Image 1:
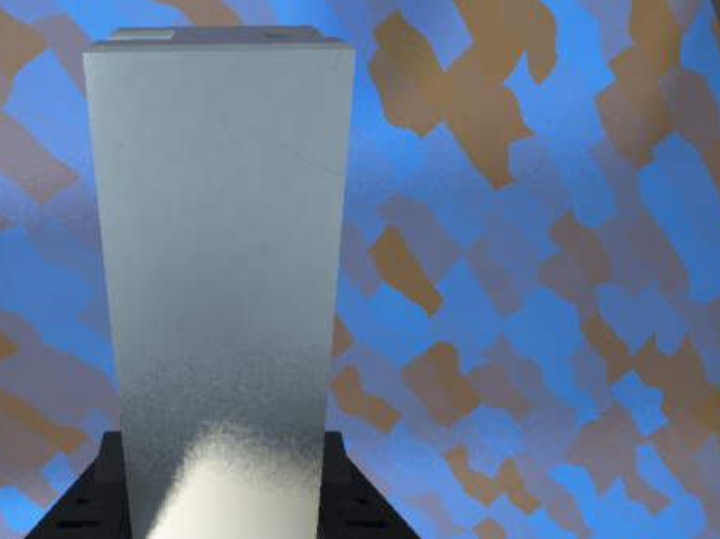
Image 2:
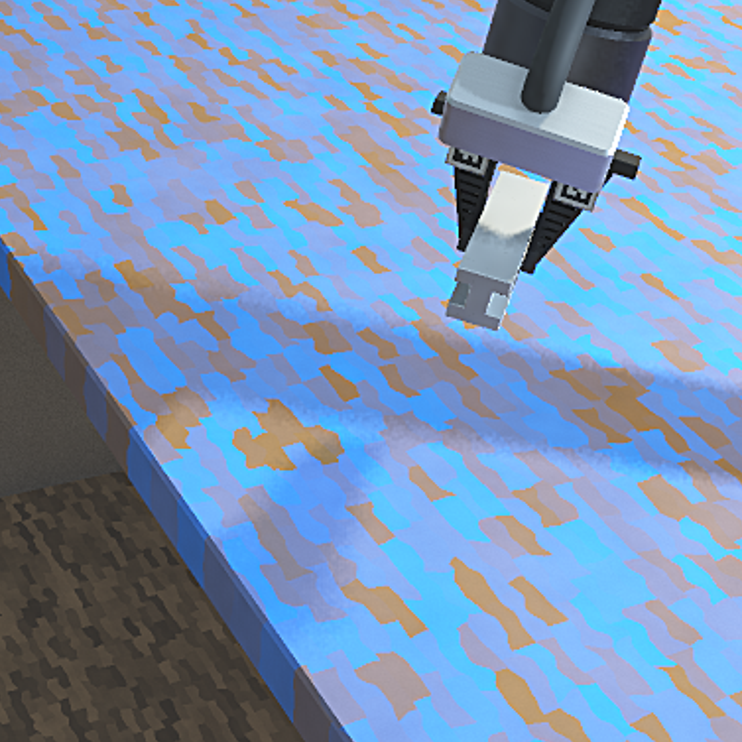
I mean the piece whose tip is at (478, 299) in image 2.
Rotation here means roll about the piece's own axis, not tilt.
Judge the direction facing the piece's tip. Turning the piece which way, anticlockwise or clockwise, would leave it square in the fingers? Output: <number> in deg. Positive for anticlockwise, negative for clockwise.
-2
